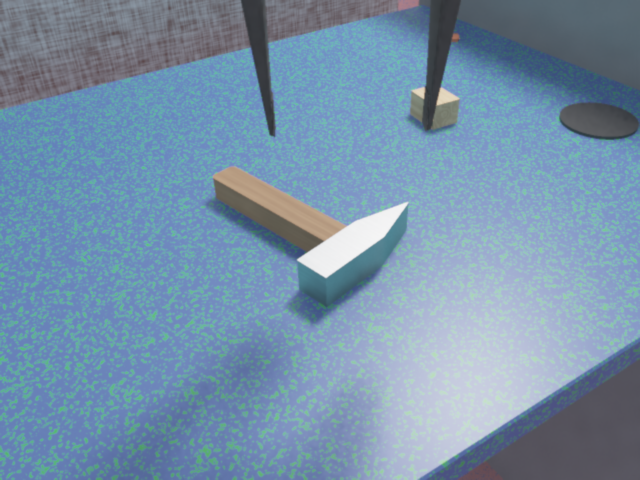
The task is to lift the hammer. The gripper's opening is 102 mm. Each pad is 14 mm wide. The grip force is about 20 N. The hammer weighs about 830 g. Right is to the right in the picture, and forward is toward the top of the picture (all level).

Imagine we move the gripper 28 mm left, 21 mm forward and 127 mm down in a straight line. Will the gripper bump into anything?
Yes.
